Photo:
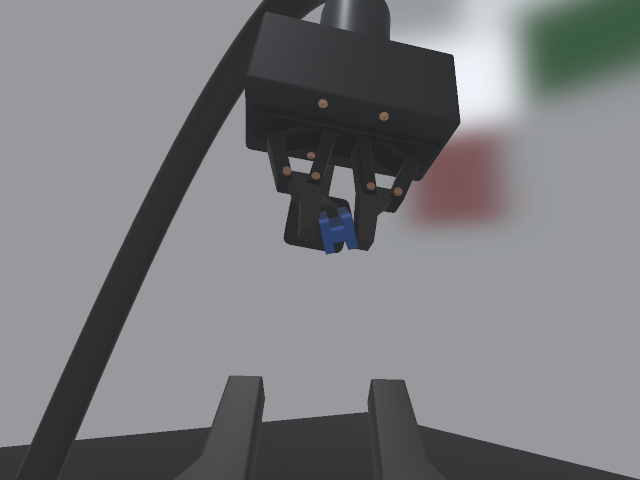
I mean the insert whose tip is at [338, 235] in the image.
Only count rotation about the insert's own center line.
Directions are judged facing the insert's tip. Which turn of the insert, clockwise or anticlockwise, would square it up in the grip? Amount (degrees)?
Clockwise, 22.2°
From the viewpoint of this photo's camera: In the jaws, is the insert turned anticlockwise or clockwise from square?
Anticlockwise
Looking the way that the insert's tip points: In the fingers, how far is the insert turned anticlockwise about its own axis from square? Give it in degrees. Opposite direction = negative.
-22.2
